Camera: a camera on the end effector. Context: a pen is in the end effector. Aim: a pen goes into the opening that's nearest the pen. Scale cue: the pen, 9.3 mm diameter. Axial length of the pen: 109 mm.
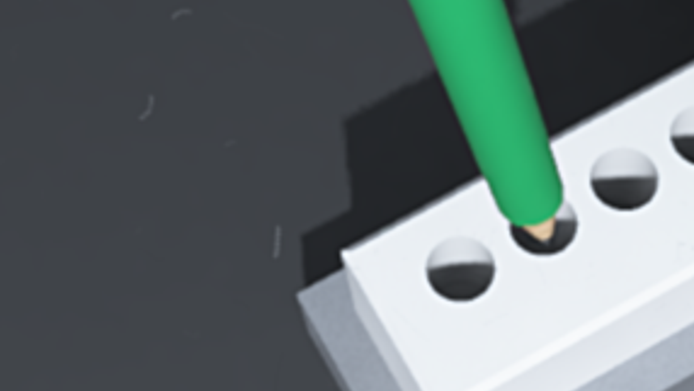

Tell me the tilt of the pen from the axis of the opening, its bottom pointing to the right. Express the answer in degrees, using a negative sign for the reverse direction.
10.0

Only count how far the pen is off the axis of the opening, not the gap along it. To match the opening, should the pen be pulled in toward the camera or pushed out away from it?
Pushed out

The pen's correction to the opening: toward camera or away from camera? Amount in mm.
Away from camera, 4.3 mm.
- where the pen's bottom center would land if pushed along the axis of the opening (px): (546, 252)

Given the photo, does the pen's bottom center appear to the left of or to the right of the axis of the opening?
right

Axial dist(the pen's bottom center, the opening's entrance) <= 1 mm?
no
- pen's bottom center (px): (547, 240)
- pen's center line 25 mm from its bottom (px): (518, 164)
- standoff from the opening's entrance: 4.8 mm
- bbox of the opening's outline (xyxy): [508, 191, 578, 256]
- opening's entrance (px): (543, 223)

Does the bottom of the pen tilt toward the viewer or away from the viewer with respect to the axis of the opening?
toward
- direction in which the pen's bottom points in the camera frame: [0.22, 0.43, 0.87]
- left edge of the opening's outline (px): (508, 221)
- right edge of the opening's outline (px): (578, 226)
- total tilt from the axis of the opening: 10.2°
